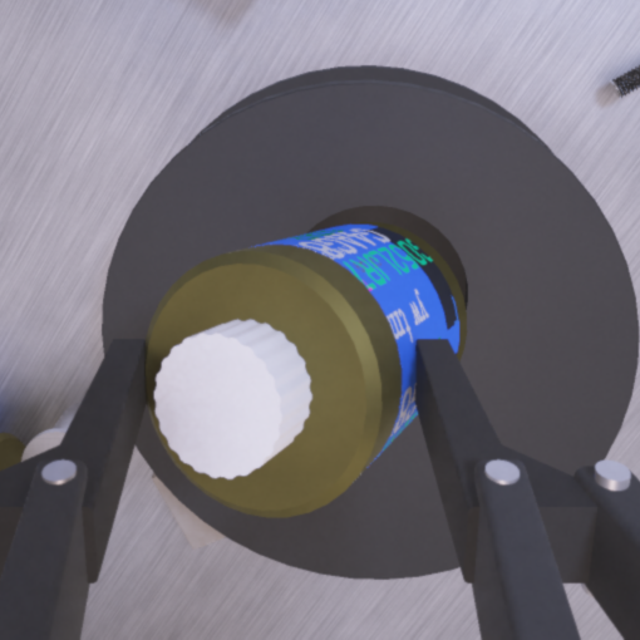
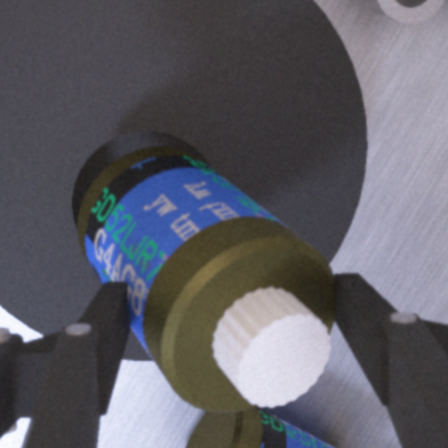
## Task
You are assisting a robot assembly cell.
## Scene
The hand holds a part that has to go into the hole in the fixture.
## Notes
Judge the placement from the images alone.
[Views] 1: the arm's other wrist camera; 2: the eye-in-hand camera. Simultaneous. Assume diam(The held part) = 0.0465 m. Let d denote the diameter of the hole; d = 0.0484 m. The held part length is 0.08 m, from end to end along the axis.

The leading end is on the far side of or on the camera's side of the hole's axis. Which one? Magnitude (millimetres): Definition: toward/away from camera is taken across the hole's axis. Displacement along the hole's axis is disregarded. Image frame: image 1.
camera's side, 0.3 mm

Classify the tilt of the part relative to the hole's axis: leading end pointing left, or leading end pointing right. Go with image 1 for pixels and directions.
right

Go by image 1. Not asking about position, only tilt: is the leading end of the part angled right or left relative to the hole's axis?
right

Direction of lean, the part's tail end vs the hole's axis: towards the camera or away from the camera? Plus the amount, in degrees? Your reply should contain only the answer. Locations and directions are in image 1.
towards, 12°

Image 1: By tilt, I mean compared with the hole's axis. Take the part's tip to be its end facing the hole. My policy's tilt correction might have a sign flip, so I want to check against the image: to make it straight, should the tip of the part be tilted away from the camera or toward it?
The tip should be tilted toward the camera.

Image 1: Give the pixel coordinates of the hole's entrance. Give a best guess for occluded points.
(374, 294)

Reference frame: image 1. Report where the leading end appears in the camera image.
(374, 315)

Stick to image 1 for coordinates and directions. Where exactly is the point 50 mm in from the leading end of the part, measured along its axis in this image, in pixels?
(292, 362)

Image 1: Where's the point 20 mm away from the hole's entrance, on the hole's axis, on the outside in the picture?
(374, 325)

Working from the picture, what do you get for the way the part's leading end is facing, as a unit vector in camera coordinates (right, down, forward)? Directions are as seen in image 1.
[0.41, -0.01, 0.91]

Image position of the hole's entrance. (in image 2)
(146, 204)

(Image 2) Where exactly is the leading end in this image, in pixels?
(148, 215)

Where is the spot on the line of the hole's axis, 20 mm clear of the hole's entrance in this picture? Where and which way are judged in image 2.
(149, 219)

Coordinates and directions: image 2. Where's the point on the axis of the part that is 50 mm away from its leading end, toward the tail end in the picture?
(221, 293)

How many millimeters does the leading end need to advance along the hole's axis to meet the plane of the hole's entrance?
14.7 mm

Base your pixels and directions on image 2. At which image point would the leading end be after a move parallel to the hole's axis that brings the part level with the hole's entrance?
(146, 204)

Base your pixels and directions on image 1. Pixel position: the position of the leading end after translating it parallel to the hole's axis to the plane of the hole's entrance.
(374, 293)
